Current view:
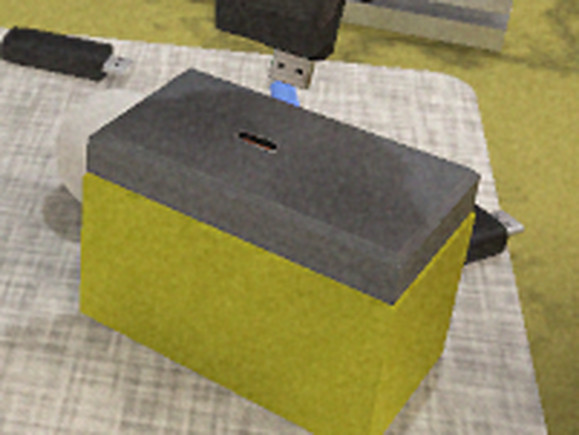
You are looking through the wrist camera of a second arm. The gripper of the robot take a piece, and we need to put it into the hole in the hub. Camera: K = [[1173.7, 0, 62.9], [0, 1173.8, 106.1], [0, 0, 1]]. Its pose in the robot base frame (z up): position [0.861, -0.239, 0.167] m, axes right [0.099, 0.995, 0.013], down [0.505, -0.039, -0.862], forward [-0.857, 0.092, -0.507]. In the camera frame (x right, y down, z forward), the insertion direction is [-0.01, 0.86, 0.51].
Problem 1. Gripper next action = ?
Tilt the piece's tail end 5° to the left and 8° toward the viewer, pivoting on its tip. Turn it 6° clockwise, as seen from its tail end. Move the piece 0.0045 m to the left and 0.0033 m toward the viewer. Then push it straight in.
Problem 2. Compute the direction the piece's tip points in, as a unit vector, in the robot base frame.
[0.10, -0.13, -0.99]
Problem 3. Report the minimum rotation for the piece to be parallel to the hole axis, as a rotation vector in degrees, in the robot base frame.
[7, 6, 0]
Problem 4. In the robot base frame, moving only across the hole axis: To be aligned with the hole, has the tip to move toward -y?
Yes
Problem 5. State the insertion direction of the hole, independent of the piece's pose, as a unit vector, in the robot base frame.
[0.00, 0.00, -1.00]
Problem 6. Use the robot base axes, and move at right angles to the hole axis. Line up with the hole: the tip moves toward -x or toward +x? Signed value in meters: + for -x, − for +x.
-0.0018
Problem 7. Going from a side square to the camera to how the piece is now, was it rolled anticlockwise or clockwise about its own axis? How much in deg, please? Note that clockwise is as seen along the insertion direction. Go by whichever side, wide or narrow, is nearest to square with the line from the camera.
Hard to tell from this view: somewhere between 21° clockwise and 9° anticlockwise. I'd look again from closer, or from another side.
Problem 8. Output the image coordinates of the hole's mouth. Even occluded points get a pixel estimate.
(257, 141)
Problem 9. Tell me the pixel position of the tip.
(288, 82)
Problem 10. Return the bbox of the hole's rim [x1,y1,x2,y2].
[237, 132, 277, 150]
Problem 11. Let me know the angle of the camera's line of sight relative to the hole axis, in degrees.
58°
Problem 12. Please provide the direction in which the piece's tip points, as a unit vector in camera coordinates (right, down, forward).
[-0.13, 0.91, 0.40]
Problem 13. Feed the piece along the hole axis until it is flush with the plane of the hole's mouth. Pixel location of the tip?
(282, 135)
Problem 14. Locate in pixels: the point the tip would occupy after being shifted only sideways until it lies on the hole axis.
(263, 88)
